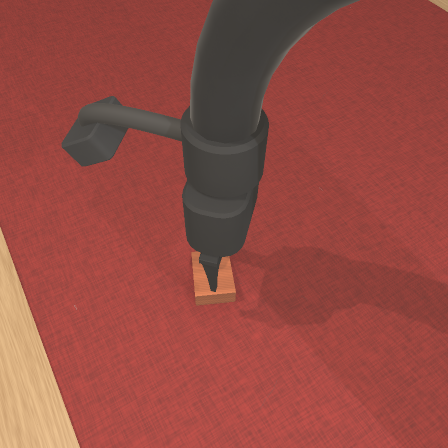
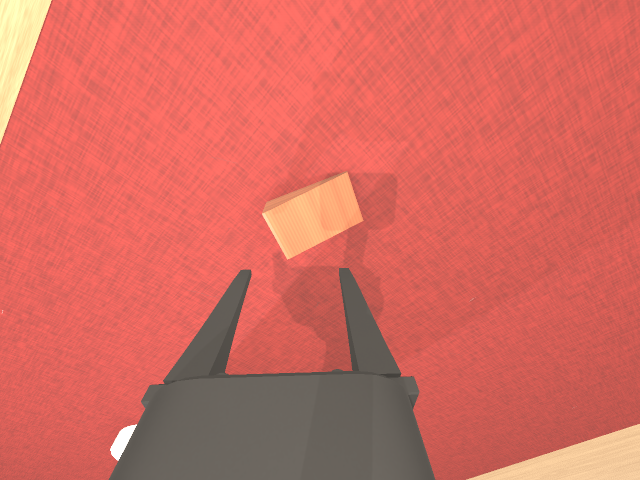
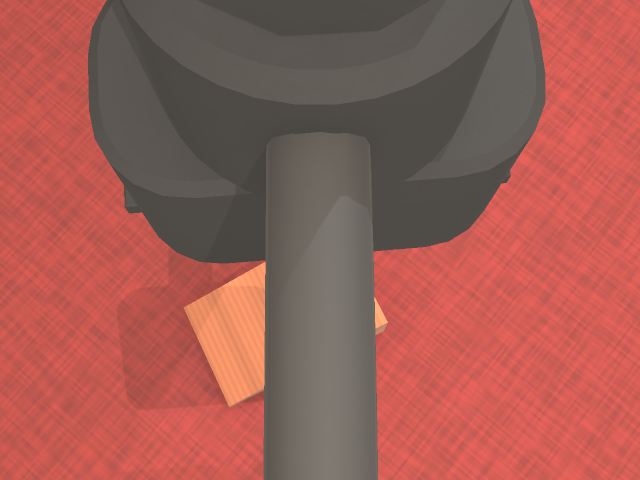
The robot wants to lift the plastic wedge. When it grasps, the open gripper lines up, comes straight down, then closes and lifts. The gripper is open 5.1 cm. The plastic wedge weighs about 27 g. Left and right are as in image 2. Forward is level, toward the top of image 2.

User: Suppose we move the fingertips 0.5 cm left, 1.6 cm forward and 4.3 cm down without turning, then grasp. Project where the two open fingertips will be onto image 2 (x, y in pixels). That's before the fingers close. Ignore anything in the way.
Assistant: [253, 215] and [326, 215]

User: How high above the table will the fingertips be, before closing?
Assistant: 1.2 cm

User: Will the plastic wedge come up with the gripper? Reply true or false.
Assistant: false

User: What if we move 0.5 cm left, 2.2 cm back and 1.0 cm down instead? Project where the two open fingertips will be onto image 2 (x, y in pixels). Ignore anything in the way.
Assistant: [251, 288] and [329, 287]

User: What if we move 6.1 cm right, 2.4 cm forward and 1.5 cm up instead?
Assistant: [364, 249] and [467, 248]
